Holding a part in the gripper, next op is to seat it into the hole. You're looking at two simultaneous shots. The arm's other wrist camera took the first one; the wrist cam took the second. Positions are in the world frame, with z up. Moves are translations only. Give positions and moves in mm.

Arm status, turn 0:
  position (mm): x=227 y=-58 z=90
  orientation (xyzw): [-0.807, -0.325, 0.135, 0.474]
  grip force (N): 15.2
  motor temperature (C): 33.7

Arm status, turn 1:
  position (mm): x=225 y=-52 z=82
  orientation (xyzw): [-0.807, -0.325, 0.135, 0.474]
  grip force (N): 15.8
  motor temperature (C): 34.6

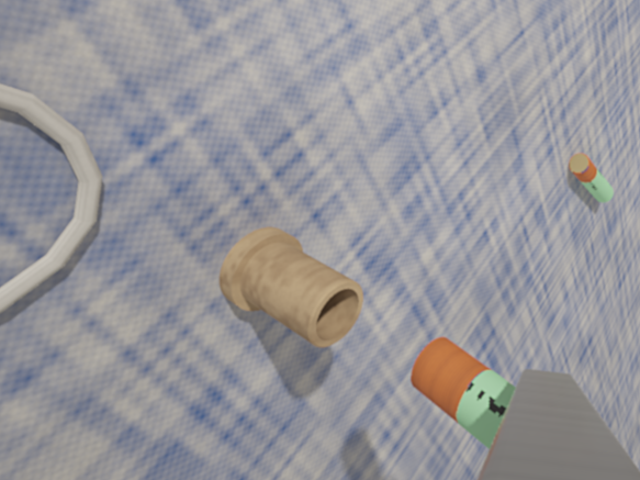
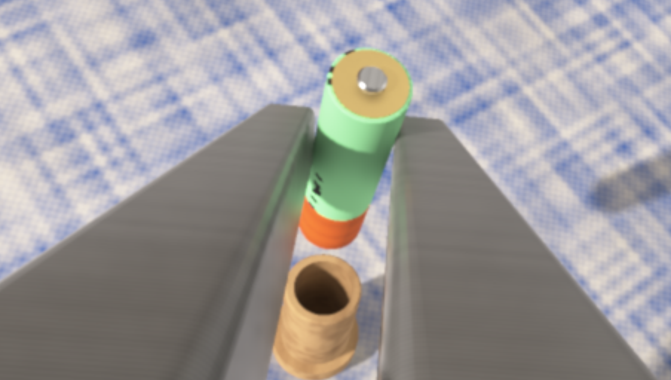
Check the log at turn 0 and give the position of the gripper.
x=227 y=-58 z=90

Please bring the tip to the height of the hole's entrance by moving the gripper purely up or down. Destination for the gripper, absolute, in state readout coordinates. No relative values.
x=225 y=-52 z=56

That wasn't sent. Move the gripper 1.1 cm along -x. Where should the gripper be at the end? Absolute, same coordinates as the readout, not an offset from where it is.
x=214 y=-52 z=82
